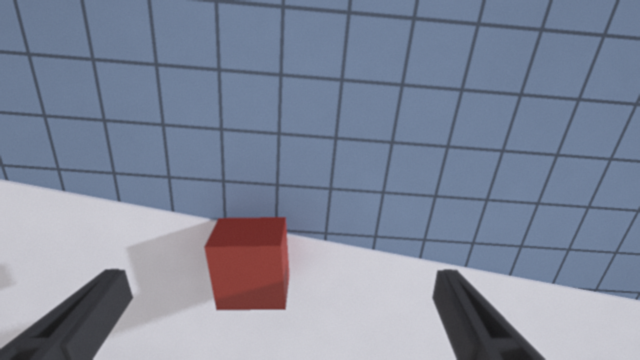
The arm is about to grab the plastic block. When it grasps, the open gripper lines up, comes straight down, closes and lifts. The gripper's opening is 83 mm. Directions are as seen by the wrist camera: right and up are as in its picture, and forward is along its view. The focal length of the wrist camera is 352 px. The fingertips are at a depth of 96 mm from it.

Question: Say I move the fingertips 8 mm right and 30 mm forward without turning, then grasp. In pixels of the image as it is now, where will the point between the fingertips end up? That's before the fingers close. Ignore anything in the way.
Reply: (314, 259)

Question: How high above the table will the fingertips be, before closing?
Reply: 4 mm

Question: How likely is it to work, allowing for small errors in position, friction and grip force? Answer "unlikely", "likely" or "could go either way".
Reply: likely

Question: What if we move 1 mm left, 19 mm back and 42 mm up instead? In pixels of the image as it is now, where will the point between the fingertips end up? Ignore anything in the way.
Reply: (268, 118)

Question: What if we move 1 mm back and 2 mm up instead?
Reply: (281, 276)

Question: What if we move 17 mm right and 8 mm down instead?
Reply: (346, 313)

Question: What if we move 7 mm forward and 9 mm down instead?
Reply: (286, 306)
